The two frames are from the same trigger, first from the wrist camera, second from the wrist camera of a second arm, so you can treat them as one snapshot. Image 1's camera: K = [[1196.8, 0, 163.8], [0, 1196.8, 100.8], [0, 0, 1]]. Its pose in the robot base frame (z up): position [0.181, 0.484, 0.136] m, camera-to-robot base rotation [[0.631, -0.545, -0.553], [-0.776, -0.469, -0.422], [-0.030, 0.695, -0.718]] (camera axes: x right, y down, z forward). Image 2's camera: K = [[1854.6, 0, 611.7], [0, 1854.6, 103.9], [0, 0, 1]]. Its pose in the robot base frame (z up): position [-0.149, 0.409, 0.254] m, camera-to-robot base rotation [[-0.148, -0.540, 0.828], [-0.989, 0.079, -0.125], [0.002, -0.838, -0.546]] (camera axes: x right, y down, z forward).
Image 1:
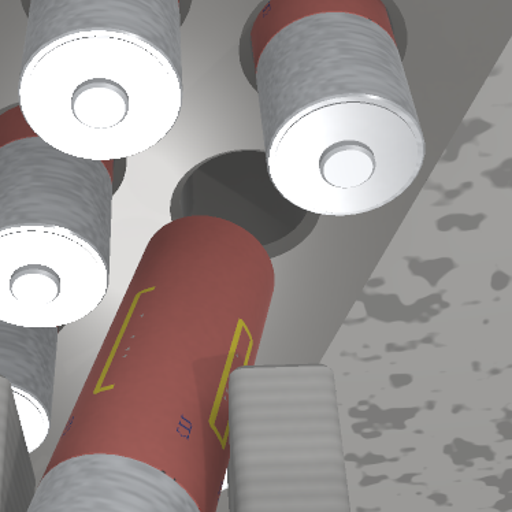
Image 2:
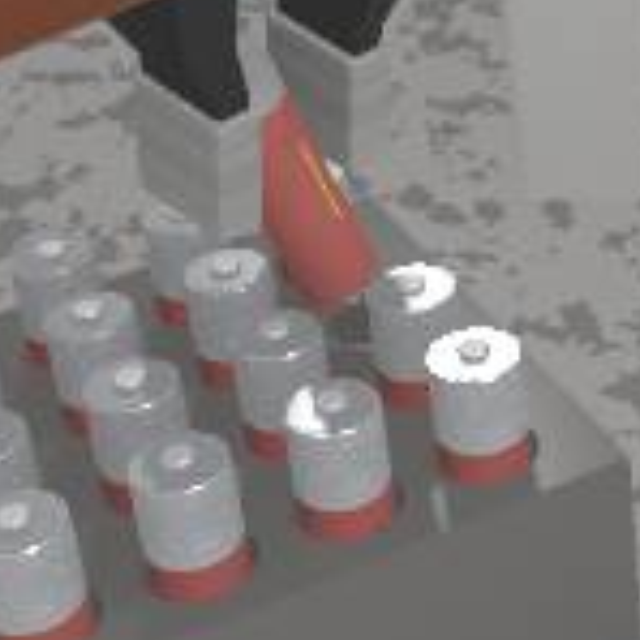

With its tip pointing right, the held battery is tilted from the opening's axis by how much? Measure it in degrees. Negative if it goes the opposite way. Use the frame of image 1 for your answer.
12.8
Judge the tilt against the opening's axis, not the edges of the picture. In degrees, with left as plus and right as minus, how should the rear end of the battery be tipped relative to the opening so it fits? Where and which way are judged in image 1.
-12.8°
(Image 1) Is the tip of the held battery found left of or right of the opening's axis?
Left
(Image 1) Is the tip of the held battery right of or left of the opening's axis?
Left
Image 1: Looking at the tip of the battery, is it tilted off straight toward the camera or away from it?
Away
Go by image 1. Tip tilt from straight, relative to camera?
11.9° away from the camera.
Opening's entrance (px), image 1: (245, 207)
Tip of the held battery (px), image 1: (208, 271)
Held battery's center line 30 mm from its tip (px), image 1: (139, 467)
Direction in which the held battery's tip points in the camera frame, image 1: [0.23, -0.43, 0.87]
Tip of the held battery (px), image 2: (340, 280)
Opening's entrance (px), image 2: (367, 316)
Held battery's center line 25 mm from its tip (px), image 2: (276, 163)
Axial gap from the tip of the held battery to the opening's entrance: 9.9 mm
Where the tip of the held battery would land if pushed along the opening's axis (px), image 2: (348, 328)
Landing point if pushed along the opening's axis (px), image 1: (205, 209)
